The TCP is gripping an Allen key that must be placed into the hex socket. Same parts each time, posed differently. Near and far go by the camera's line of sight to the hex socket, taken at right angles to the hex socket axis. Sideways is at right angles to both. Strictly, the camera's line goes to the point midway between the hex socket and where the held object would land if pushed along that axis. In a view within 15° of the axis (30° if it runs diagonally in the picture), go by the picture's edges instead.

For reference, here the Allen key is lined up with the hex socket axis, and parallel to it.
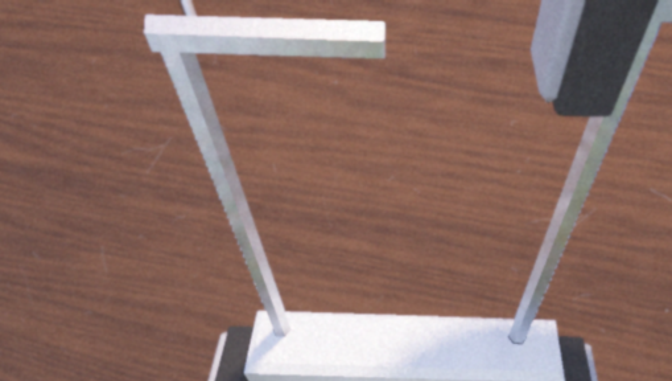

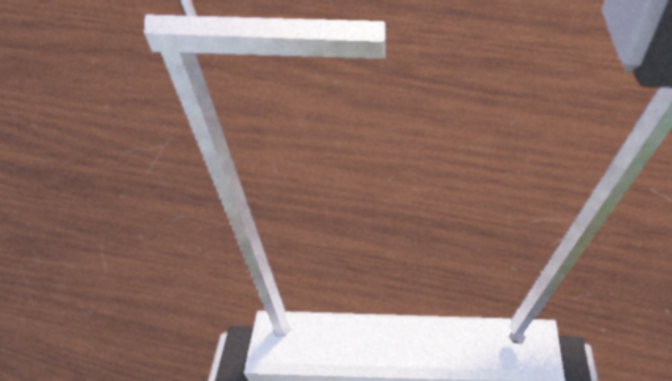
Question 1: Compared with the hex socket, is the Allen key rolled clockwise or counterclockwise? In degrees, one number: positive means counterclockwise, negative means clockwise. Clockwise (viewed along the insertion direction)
3.1

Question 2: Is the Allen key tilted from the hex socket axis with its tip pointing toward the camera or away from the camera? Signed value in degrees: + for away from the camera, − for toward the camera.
0.3

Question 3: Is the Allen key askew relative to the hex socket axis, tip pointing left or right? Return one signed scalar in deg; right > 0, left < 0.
-7.0

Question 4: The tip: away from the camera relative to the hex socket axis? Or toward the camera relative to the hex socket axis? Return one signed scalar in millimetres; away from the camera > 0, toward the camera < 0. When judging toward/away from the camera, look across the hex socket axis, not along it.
-3.3

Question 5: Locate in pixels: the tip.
[516, 327]

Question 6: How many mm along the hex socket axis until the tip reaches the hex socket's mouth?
8.7 mm

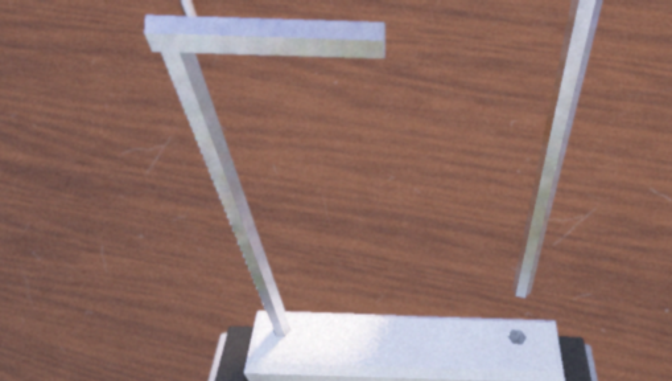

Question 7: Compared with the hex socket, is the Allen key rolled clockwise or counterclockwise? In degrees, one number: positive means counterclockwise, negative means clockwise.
-13.8

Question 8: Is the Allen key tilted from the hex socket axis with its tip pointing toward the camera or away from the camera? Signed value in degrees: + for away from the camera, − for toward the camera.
-6.7

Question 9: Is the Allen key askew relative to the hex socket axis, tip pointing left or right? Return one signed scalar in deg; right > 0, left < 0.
5.1

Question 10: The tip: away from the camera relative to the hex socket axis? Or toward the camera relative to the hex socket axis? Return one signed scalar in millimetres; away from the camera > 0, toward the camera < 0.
8.3

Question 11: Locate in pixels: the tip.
[521, 291]

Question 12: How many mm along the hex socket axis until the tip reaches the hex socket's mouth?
6.7 mm

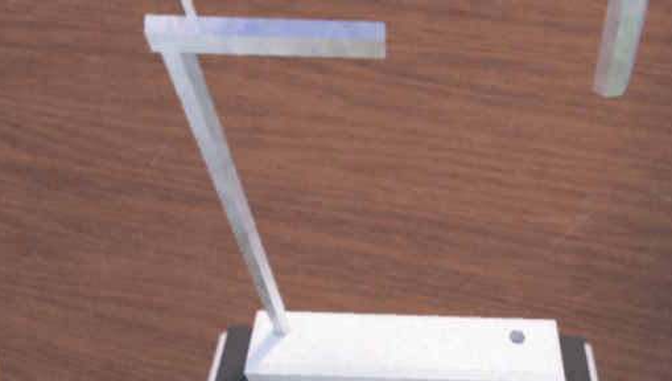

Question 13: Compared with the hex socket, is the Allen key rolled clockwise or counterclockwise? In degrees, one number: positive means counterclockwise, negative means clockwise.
0.0

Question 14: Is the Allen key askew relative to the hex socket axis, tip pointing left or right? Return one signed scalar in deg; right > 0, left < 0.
8.3

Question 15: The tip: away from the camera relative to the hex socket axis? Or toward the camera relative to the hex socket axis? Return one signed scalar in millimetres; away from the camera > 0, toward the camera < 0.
-1.6

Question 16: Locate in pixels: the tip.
[609, 89]

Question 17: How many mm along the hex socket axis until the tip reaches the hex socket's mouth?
66.3 mm

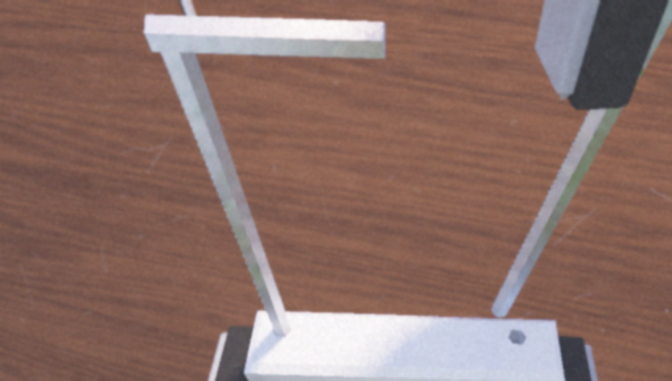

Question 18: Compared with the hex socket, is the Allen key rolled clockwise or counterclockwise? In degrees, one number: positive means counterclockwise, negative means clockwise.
7.5

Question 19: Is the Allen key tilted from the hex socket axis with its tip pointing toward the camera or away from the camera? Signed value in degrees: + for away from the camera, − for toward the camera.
3.1

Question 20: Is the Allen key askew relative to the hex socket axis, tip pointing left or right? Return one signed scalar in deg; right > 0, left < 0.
-5.6

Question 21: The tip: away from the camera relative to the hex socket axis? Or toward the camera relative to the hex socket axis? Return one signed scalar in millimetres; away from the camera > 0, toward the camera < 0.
5.0

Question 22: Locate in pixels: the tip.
[499, 310]

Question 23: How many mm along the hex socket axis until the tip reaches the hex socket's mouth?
1.1 mm
